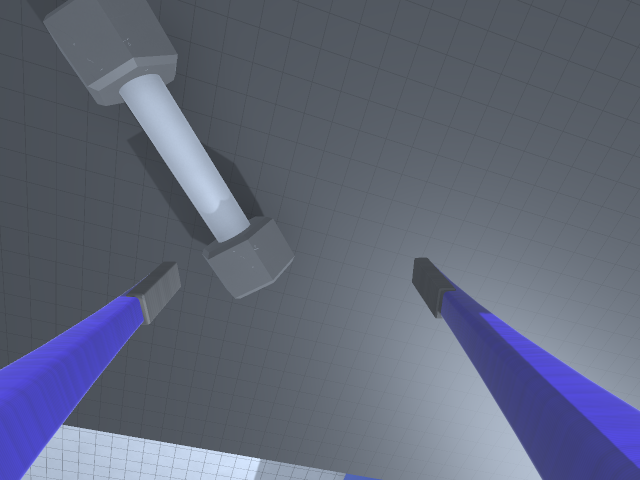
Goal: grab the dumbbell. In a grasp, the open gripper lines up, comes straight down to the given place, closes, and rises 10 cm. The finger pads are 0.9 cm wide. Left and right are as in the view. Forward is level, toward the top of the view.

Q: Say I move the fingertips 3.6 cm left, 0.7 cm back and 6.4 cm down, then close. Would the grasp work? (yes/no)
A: no

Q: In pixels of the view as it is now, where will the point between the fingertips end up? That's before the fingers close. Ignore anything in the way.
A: (243, 238)

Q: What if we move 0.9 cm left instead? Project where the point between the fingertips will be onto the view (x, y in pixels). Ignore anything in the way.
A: (274, 272)

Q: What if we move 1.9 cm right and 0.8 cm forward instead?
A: (343, 254)

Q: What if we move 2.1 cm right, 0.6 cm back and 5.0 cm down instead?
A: (338, 243)

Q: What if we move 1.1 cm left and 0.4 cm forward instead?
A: (270, 264)
